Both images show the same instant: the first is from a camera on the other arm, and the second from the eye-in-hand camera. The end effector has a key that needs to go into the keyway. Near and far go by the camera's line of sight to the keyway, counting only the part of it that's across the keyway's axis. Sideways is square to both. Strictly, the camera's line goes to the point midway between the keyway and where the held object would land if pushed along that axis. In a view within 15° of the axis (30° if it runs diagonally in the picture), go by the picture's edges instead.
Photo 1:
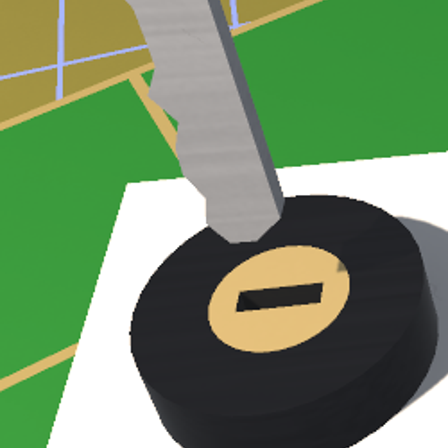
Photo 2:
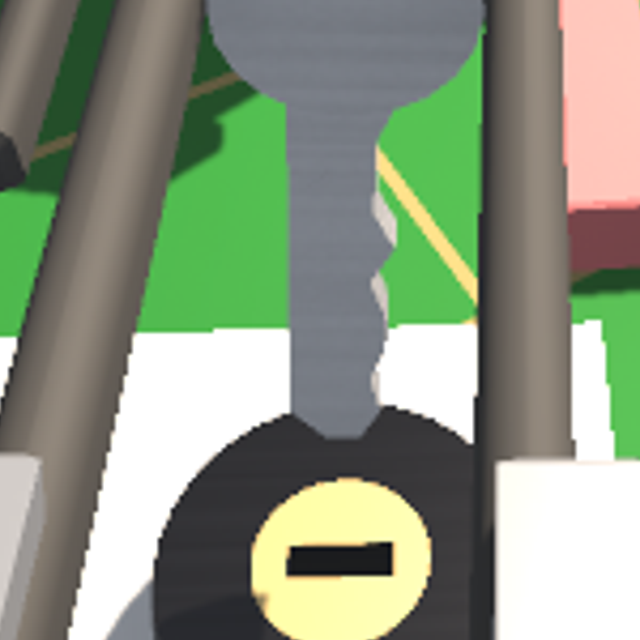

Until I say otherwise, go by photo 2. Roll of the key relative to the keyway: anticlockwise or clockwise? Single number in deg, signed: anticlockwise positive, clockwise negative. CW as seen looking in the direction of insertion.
-2
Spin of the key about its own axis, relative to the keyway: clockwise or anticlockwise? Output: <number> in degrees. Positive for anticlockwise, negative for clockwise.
-2
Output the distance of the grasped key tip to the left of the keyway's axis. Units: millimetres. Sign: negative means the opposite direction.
0
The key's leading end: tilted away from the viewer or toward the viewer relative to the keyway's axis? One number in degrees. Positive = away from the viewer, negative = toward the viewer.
0
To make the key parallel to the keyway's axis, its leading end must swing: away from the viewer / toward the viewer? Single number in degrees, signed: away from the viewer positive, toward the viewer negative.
0
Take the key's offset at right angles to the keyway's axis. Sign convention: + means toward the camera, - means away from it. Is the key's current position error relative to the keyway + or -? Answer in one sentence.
The error is -.
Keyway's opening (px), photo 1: (279, 297)
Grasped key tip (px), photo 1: (246, 232)
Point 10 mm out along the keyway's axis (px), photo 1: (257, 233)
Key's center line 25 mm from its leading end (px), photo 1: (178, 43)
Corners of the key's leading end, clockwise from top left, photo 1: (235, 223), (261, 221), (256, 241), (230, 243)
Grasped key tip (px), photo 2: (344, 423)
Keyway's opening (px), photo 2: (340, 560)
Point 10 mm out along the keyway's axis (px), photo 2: (341, 474)
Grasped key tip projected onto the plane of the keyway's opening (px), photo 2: (343, 533)
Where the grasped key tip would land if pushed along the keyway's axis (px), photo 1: (275, 314)
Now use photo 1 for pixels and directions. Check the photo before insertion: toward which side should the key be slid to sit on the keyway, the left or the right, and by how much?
The right, 1 mm
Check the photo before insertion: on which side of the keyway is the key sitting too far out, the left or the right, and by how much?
The left, 1 mm
